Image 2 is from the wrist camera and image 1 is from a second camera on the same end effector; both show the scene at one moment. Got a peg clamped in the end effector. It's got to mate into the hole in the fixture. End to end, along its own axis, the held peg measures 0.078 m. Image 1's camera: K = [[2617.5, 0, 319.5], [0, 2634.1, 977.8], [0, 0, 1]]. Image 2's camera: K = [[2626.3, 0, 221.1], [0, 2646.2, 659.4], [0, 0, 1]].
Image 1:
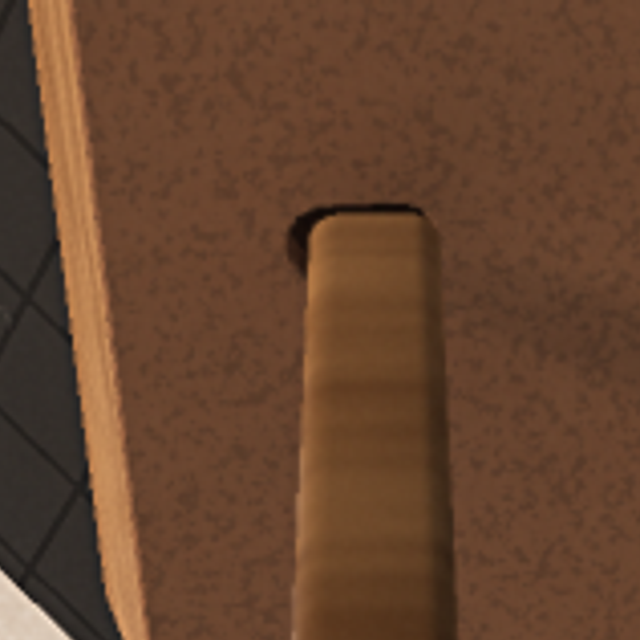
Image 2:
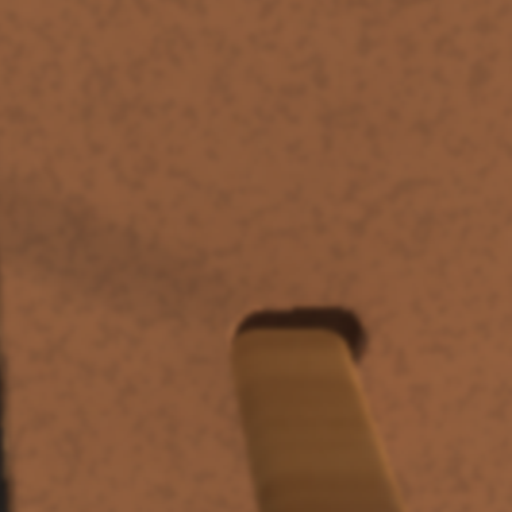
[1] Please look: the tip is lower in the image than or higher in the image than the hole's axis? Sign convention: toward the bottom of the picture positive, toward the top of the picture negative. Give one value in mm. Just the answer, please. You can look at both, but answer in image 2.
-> 0.7
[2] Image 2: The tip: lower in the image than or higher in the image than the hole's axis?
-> lower
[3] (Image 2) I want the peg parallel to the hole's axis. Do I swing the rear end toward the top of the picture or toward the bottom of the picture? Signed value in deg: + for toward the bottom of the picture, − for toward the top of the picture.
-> 0
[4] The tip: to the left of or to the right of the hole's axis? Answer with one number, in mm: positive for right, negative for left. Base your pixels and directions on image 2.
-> -0.8
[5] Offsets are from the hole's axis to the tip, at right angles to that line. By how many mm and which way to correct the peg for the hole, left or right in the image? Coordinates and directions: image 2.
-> 0.8 mm right
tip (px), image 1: (374, 242)
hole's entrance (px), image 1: (362, 243)
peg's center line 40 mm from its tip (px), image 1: (375, 562)
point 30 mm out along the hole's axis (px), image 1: (360, 468)
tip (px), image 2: (288, 356)
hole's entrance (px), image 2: (298, 342)
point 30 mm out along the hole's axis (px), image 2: (332, 454)
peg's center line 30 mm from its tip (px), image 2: (320, 471)
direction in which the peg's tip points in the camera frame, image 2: [-0.04, -0.34, 0.94]
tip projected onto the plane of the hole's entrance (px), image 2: (287, 351)
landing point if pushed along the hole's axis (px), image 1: (374, 232)
